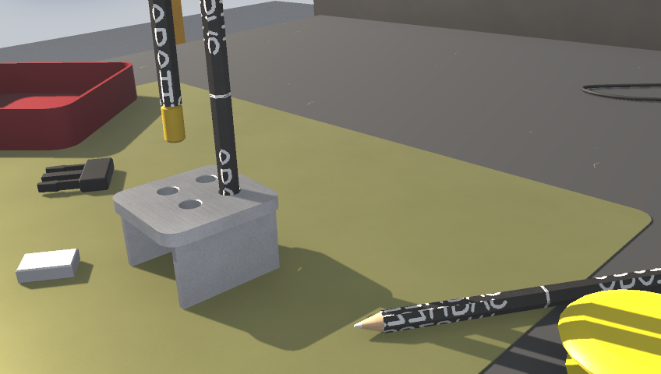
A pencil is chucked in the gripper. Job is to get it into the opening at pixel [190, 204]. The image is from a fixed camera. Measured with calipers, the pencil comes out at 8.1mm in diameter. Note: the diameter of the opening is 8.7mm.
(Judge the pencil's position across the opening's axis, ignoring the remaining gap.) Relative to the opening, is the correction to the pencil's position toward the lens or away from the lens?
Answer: Toward the lens

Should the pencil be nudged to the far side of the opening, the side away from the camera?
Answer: No

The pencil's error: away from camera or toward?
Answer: Away from the camera.

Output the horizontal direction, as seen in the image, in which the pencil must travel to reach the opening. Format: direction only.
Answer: right

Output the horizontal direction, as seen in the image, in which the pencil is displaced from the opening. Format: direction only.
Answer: left

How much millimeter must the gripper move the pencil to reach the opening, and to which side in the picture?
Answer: 2.6 mm to the right
